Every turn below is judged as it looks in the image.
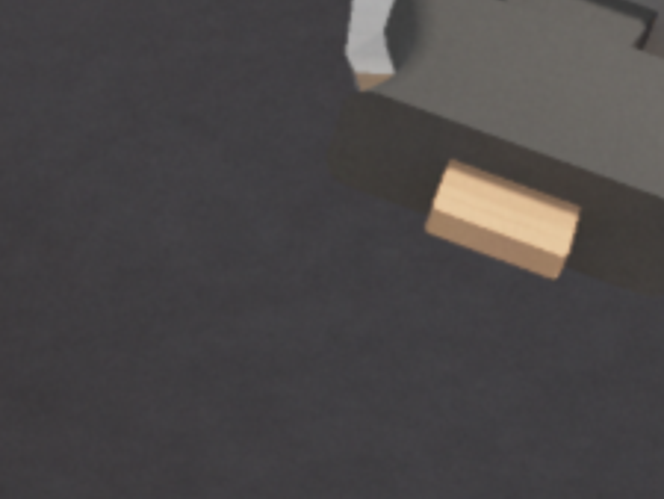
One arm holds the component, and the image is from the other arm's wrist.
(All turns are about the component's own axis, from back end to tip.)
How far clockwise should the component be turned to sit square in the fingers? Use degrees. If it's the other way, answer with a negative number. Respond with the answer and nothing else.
-19
